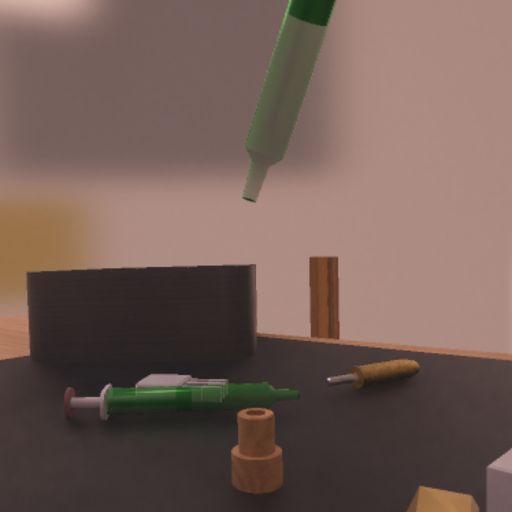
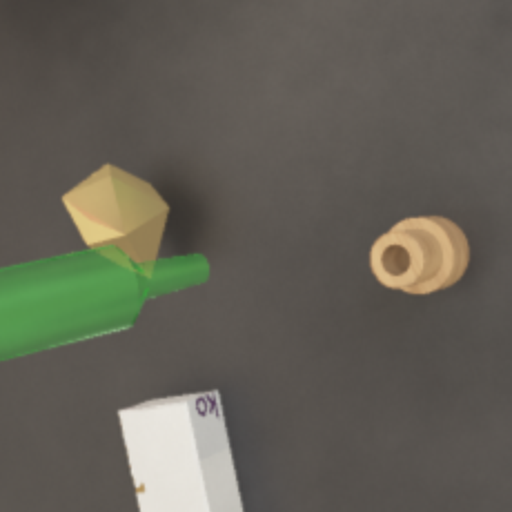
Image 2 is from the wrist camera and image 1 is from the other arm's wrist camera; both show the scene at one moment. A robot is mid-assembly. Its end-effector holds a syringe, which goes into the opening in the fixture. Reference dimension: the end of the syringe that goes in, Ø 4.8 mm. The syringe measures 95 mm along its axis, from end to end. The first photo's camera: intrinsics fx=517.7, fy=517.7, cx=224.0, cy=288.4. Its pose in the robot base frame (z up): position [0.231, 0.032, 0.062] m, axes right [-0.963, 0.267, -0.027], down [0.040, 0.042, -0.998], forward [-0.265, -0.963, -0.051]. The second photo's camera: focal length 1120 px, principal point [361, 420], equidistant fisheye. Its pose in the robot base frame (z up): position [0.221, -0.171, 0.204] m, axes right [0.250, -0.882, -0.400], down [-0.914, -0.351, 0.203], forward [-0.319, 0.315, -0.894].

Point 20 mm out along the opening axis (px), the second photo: [349, 269]
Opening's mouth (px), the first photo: [255, 412]
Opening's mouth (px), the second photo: [395, 260]

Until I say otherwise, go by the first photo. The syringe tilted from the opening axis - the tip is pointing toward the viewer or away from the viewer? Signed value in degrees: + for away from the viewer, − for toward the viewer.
17
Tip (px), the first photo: [249, 199]

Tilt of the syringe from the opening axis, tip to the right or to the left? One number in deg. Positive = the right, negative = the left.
-19

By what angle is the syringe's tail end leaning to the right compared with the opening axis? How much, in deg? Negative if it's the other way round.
19
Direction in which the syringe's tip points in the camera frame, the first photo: [-0.29, 0.89, 0.34]
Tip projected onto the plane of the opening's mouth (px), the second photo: [374, 241]

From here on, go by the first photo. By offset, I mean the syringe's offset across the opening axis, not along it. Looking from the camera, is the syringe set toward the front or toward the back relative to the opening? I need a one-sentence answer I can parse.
It is set toward the front.

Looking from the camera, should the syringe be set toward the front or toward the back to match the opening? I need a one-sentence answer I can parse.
It should be set toward the back.
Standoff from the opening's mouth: 58.8 mm
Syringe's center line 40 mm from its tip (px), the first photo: [300, 40]
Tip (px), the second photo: [201, 268]
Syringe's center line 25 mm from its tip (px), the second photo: [30, 307]
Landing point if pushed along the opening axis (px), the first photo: [254, 418]
